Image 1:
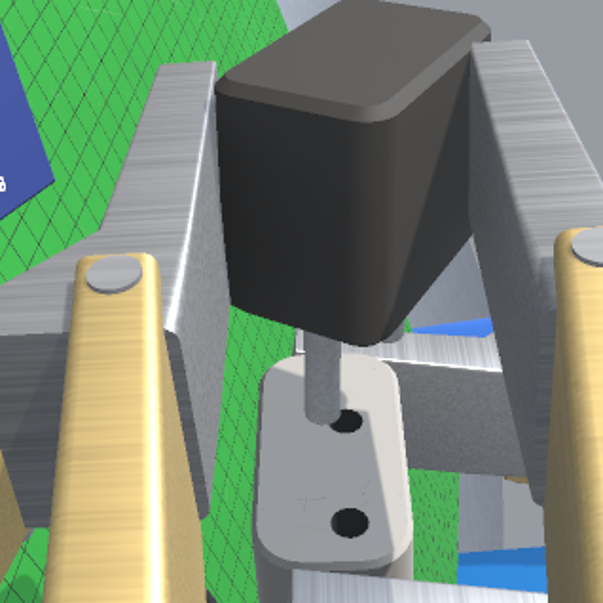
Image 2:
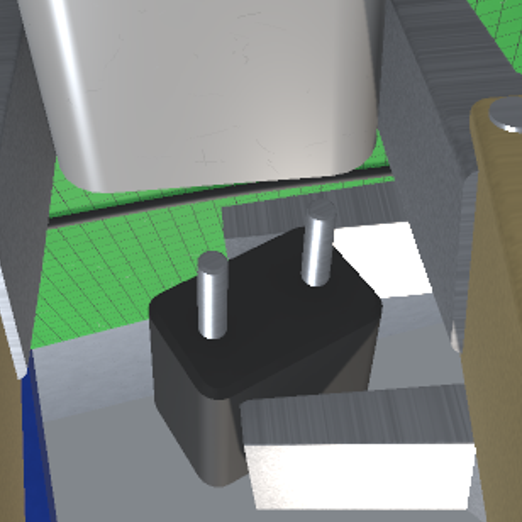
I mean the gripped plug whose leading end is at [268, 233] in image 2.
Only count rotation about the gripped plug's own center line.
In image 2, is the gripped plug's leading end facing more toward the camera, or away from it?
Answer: toward
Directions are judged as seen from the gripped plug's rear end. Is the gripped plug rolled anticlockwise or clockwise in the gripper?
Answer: clockwise
